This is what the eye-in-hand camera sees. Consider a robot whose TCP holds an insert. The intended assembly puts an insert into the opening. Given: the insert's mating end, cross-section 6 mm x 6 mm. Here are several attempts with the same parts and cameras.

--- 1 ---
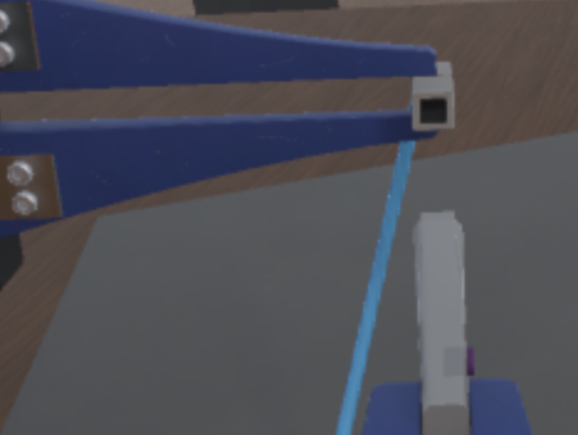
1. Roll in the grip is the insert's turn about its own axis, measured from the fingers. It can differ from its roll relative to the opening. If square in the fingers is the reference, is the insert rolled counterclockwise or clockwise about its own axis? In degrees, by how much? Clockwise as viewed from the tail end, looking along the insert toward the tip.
0°
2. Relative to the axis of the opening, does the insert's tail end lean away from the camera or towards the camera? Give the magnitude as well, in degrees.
0°
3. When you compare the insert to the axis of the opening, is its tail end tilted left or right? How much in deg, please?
0°
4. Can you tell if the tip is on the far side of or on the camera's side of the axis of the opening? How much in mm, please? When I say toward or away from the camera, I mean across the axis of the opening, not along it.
0 mm
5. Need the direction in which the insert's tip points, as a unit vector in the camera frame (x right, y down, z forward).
[-0.01, -0.28, 0.96]
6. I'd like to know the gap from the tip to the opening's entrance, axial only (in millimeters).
60 mm

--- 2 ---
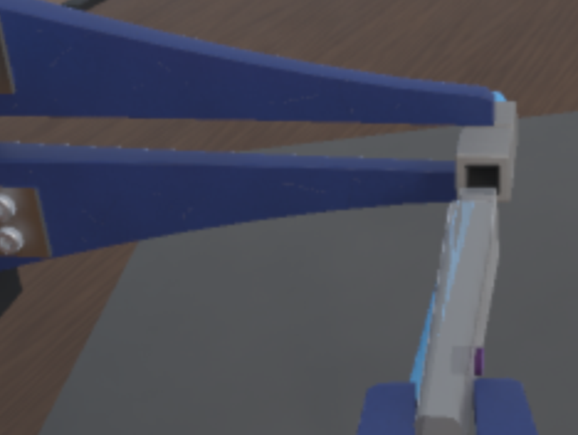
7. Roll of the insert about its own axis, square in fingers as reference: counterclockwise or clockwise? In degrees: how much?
0°
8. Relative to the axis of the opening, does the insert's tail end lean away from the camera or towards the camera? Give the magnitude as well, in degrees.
0°
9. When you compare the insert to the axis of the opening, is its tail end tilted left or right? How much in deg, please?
0°
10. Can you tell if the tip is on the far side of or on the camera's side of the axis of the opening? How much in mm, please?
0 mm
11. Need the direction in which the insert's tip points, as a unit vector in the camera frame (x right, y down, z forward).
[0.13, -0.38, 0.91]
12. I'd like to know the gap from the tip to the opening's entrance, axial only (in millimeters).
8 mm

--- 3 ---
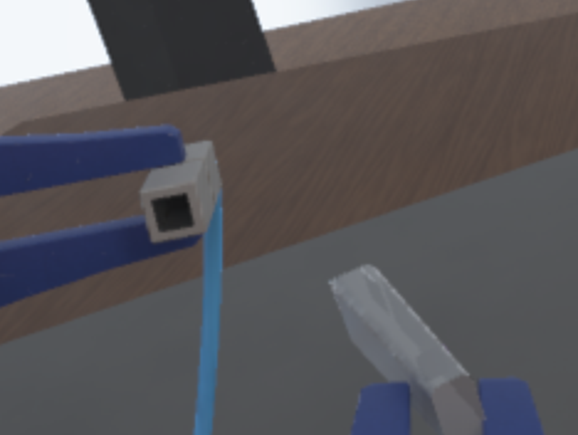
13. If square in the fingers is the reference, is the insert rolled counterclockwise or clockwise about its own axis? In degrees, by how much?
counterclockwise, 17°
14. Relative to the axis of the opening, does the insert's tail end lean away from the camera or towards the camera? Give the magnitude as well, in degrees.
towards, 13°
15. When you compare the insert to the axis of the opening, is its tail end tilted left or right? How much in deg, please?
right, 11°
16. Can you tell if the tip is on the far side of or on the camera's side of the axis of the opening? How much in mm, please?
far side, 8 mm
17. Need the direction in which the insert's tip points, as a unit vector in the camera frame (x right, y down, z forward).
[-0.32, -0.04, 0.95]
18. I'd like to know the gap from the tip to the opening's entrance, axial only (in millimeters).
2 mm

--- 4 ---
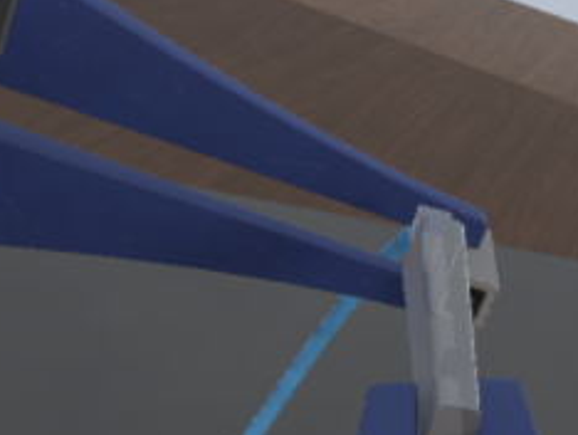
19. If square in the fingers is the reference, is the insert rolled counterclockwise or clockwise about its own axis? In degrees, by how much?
clockwise, 19°
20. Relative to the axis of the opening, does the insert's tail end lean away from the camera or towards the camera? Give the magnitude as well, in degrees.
away, 1°
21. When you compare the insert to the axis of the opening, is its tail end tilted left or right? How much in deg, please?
right, 2°
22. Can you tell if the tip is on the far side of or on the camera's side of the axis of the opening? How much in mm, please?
camera's side, 17 mm
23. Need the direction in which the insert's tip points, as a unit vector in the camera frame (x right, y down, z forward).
[-0.05, -0.29, 0.96]
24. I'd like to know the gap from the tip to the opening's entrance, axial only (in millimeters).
3 mm

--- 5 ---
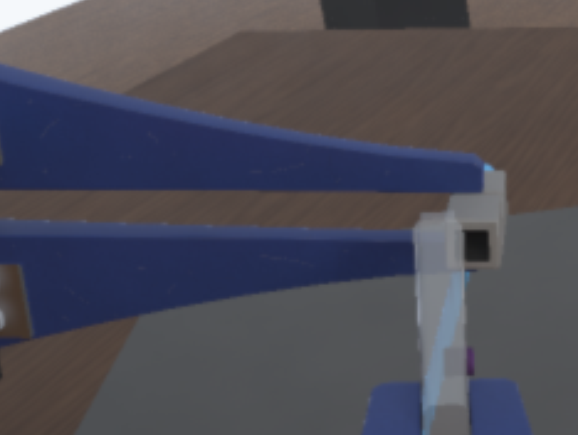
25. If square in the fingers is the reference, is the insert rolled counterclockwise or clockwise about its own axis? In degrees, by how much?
0°
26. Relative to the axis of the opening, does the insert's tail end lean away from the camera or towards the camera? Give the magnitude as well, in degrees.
towards, 2°
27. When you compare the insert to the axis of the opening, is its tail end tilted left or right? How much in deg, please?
right, 8°
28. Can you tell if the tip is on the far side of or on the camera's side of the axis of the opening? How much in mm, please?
camera's side, 3 mm
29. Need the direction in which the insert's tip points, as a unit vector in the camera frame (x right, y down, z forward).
[-0.01, -0.28, 0.96]
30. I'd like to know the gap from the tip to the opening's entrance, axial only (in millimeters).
2 mm

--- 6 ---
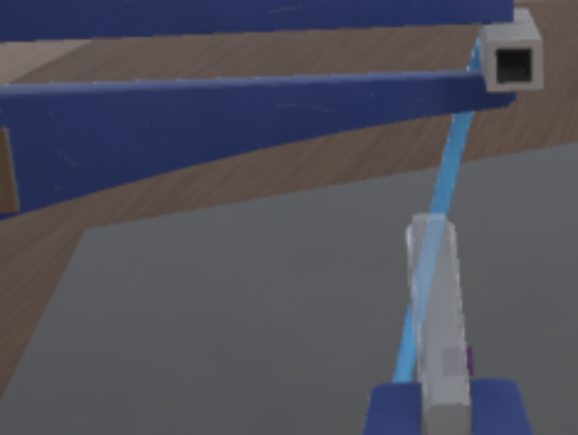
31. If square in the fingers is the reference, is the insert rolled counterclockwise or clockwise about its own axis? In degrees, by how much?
0°
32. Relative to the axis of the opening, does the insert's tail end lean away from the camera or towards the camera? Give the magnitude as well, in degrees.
away, 1°
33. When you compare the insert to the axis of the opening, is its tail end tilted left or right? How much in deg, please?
right, 2°
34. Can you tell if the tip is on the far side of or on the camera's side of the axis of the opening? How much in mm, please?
far side, 26 mm
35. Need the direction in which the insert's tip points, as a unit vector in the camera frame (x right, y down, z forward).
[-0.05, -0.27, 0.96]
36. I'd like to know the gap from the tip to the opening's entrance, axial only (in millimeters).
5 mm

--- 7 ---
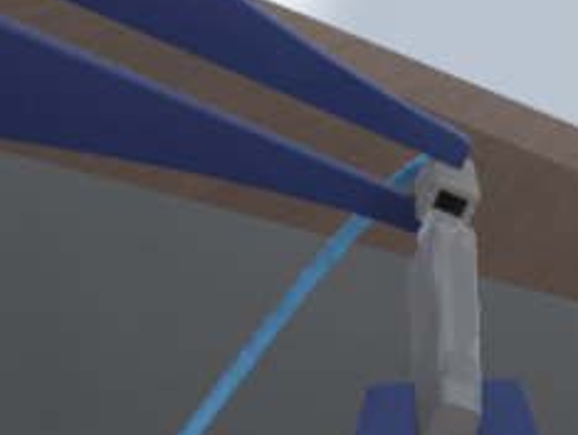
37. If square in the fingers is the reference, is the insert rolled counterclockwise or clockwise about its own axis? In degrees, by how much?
clockwise, 27°
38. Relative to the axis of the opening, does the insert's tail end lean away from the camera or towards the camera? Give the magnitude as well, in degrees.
away, 5°
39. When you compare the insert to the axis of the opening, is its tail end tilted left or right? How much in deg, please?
left, 1°
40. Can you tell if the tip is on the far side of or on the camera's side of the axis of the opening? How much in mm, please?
camera's side, 4 mm
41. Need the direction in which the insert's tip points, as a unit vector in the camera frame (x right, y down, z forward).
[-0.01, -0.28, 0.96]
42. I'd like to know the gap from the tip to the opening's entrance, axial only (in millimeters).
20 mm

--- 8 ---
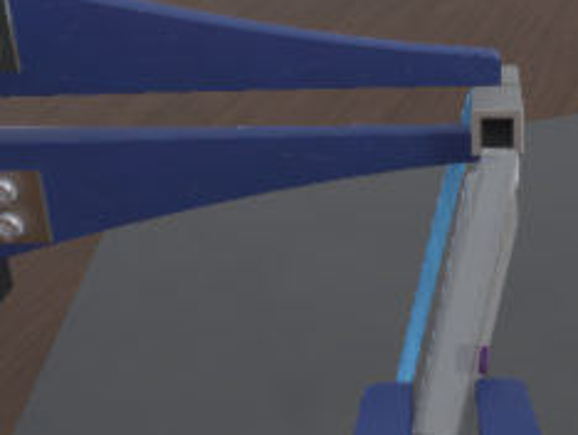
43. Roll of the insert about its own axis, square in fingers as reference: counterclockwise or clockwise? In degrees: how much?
counterclockwise, 2°
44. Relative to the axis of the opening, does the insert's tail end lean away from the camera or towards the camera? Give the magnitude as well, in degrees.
away, 13°
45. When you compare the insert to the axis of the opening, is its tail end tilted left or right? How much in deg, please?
left, 11°
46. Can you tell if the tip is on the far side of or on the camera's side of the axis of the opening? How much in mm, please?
camera's side, 3 mm
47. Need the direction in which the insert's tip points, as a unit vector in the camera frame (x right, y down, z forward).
[0.20, -0.55, 0.81]
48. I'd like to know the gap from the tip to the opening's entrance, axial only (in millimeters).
19 mm
